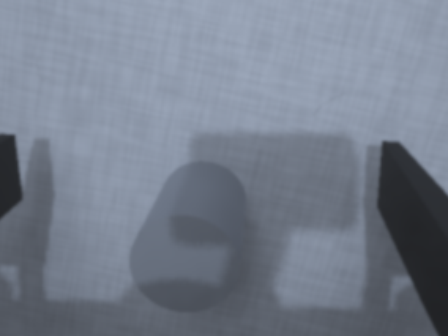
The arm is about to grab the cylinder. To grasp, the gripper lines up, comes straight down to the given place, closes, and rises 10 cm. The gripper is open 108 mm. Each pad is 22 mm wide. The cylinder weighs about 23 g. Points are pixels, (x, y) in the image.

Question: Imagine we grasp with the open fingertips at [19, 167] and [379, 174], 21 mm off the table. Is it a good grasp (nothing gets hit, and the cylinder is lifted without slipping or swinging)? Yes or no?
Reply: No
